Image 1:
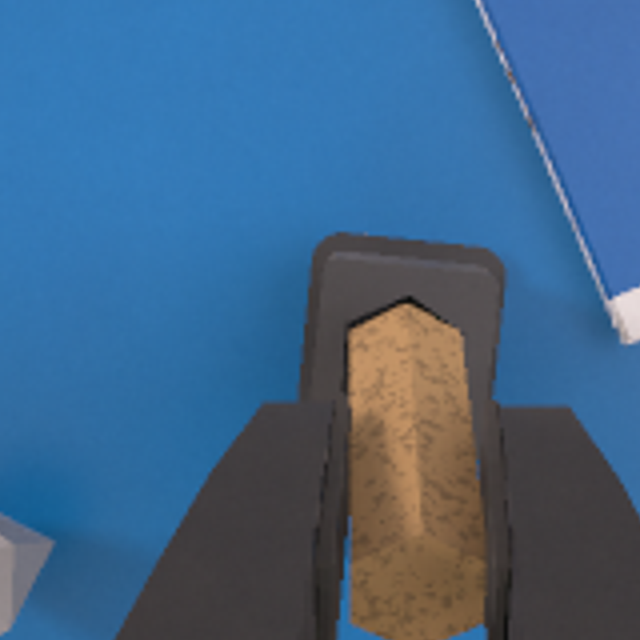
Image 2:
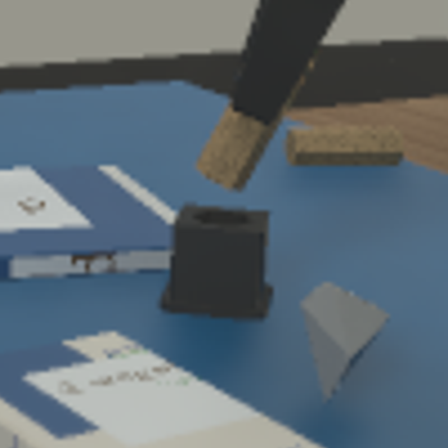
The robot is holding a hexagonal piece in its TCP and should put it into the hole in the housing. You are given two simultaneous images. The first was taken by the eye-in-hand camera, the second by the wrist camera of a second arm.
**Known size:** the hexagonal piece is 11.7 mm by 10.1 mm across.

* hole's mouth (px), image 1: (402, 362)
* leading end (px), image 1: (404, 357)
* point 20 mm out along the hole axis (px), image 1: (404, 389)
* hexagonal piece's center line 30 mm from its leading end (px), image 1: (416, 559)
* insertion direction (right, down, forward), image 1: [0.03, -0.01, 1.00]
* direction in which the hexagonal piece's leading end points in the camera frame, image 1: [0.01, -0.42, 0.91]
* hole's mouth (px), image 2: (222, 218)
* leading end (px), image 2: (218, 178)
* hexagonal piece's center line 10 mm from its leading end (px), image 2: (240, 138)
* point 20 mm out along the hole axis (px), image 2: (228, 127)
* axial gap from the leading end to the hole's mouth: 8.6 mm
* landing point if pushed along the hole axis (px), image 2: (215, 217)
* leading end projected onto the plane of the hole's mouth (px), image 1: (403, 348)

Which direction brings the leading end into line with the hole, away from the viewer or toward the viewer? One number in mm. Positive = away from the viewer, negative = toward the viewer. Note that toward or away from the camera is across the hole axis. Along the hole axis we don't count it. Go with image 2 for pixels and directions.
-0.1

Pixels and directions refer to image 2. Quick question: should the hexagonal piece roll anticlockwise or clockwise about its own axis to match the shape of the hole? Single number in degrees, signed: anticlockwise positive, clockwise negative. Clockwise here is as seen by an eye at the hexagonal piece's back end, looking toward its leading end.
-4.9

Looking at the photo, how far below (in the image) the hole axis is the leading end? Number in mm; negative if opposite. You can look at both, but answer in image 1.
-1.4

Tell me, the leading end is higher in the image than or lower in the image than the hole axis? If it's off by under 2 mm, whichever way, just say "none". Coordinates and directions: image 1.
none

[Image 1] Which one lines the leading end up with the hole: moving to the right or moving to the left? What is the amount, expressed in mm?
left, 0.1 mm
